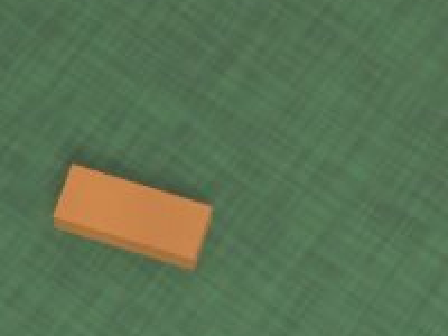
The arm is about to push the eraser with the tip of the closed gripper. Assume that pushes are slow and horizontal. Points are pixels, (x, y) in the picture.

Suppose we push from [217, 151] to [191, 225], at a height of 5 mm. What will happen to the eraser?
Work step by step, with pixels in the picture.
In the picture, it goes mostly down.
The center of mass is at [133, 217].
The push's line passes right of the center of mass.
Pushing down, right of the center of mass, turns it clockwise.
Answer: It slides, and turns clockwise by about 25° (seen from above).
